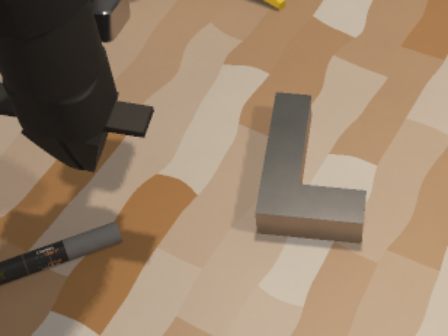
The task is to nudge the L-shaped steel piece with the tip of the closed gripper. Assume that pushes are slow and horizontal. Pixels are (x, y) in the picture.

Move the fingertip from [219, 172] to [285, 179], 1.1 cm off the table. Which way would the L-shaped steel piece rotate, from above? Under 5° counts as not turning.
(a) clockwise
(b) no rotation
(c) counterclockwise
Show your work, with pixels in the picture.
In the picture, it goes mostly right.
The center of mass is at [298, 178].
The push's line passes through the center of mass.
Pushing right, through the center of mass, slides it with almost no turn.
Answer: b
